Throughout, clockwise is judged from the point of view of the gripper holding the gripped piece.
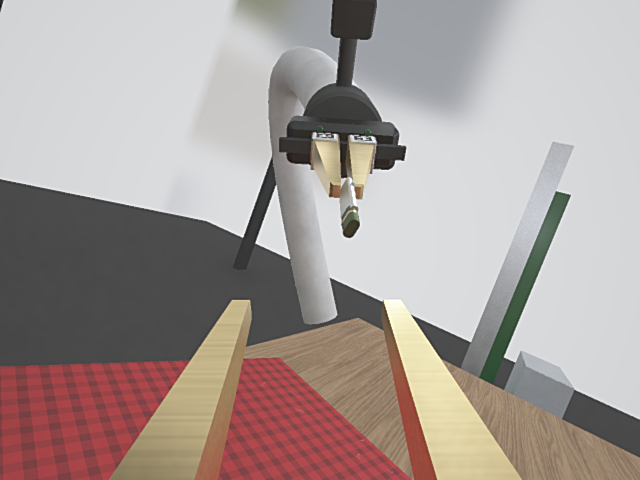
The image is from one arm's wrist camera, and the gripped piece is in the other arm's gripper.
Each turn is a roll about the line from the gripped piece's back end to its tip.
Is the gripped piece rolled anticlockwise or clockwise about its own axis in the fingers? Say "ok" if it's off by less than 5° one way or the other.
anticlockwise
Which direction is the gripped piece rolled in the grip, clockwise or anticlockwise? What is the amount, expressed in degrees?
24° anticlockwise
